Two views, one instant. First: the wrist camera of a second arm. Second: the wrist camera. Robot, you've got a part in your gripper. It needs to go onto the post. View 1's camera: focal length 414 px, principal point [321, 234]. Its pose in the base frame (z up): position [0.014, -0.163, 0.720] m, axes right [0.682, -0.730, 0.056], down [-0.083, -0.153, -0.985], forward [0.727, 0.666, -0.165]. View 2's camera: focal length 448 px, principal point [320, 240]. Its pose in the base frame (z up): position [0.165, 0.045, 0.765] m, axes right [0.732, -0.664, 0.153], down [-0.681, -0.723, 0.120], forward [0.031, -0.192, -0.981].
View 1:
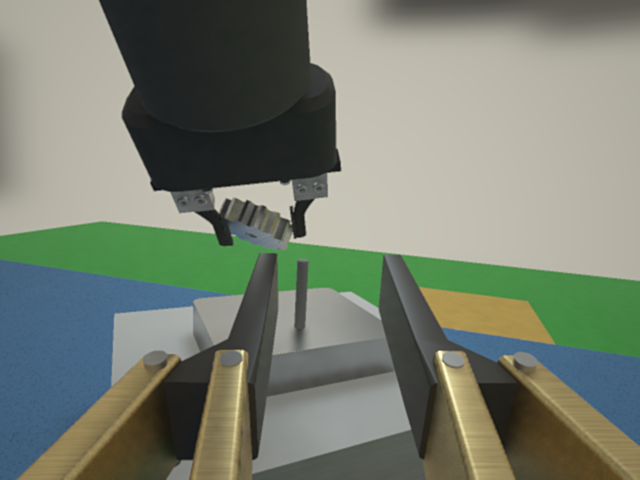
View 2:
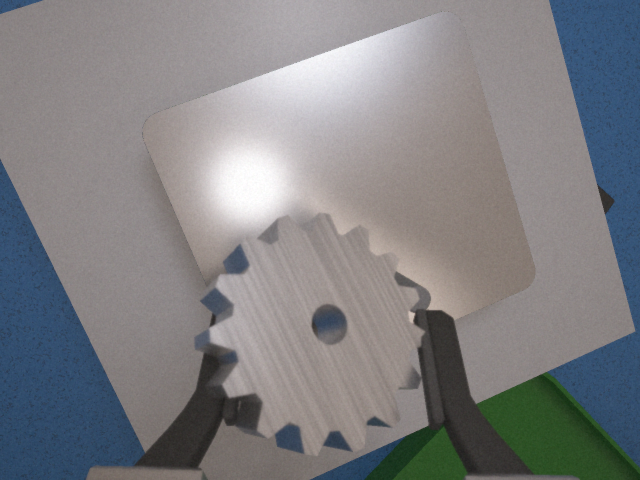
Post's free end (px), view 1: [303, 259]
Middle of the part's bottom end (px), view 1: [251, 235]
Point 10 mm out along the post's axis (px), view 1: [303, 242]
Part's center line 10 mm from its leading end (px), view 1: [257, 219]
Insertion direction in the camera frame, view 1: [-0.06, 0.98, 0.17]
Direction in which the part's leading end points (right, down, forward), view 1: [-0.32, 0.91, -0.28]
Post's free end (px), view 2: [418, 300]
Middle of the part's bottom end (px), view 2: [301, 332]
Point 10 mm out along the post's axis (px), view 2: [435, 312]
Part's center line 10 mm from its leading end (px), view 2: [324, 325]
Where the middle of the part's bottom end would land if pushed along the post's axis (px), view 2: [295, 314]
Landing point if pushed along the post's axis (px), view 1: [250, 258]

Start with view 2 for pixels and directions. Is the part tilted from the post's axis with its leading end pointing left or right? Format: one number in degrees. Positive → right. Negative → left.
-18

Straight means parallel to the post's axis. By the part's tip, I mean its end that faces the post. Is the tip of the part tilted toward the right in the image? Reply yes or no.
no

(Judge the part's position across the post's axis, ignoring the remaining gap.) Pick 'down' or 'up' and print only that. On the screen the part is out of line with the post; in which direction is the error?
down

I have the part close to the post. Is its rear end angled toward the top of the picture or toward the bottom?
Top

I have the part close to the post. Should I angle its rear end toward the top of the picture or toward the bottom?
Bottom

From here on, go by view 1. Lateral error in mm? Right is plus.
-29.2 mm

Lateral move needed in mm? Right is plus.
29.2 mm

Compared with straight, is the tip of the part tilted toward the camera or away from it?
The tip is tilted 25° toward the camera.
